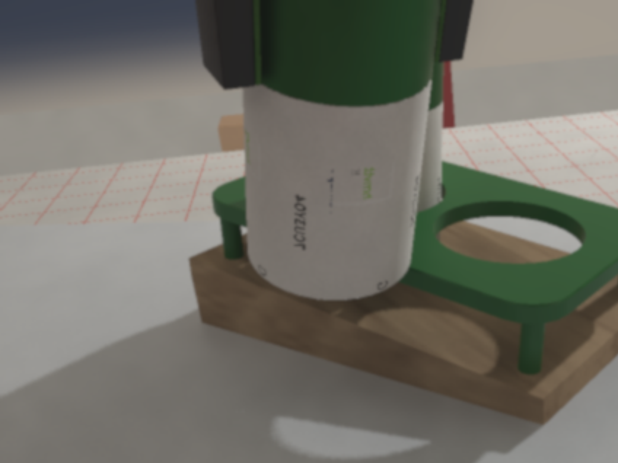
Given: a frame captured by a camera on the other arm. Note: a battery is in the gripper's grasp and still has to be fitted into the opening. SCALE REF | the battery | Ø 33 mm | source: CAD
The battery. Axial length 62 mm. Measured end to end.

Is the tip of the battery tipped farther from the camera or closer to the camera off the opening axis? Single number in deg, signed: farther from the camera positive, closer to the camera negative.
10
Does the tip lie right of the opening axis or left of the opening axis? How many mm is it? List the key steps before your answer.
Tip at (330, 251), opening at (509, 229)
Gap along the axis ≈ 4.2 mm
Pushed straight in, it lands at (331, 269)
Its miss has a component of 176.8 px left
Scale that way ≈ 4.57 px/mm
Offset = 176.8 / 4.57 = 38.7 mm
Answer: Left, 38.7 mm
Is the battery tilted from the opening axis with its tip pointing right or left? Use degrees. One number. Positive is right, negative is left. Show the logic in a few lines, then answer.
Tip at (330, 251)
30 mm back along its center line: (336, 116)
If it were straight, that would be at (323, 105)
The difference has a component of 15.8 px right
At about 5.44 px/mm, that's 15.8 / 5.44 = 2.9 mm
Its tail end leans asin(2.9 / 30) = 6° that way, so its tip points left
Answer: -6
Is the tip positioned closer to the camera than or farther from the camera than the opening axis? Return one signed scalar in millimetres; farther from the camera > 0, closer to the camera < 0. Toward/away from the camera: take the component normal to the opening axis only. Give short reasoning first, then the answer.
Tip at (330, 251), opening at (509, 229)
Gap along the axis ≈ 4.2 mm
Pushed straight in, it lands at (331, 269)
Its miss has a component of 42.6 px closer to the camera
Scale that way ≈ 1.93 px/mm
Offset = 42.6 / 1.93 = 22.1 mm
Answer: -22.1
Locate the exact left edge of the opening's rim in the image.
(432, 228)
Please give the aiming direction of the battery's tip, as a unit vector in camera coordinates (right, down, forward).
[-0.14, 0.75, 0.65]
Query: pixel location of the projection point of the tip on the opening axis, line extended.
(510, 212)
